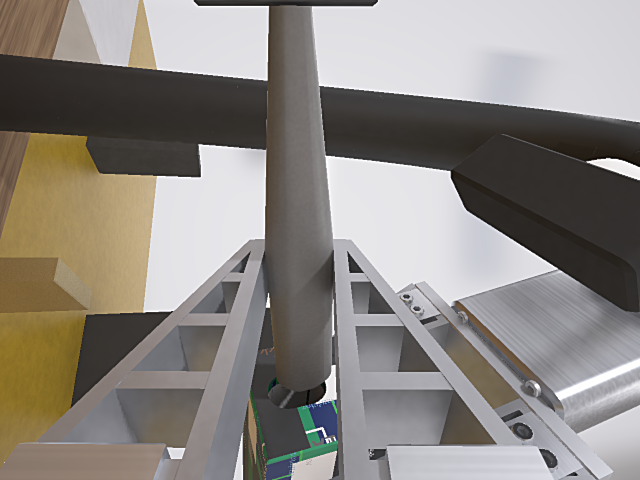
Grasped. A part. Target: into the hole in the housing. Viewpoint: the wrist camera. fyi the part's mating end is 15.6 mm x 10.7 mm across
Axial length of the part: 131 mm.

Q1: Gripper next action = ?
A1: Tilt the part's tail end 5 degrees right and 2 degrees farther from the camera, pivoting on its leading end. Move the part 0.002 m left and 0.002 m closer to the camera. Then slide it straight in.
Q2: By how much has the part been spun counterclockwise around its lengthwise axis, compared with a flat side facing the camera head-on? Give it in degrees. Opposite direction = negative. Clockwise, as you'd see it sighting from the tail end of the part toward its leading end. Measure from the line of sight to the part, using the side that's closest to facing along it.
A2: +14
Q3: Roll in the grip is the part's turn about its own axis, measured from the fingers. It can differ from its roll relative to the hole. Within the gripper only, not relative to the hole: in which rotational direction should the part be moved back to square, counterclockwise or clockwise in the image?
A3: Clockwise
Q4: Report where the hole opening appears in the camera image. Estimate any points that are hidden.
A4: (297, 388)
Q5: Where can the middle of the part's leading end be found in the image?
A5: (304, 380)
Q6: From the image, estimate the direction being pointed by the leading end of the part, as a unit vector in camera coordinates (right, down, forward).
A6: [0.00, 0.86, 0.51]
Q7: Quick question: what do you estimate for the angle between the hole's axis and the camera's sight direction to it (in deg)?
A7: 40
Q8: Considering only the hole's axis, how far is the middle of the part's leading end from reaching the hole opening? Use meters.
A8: 0.001 m
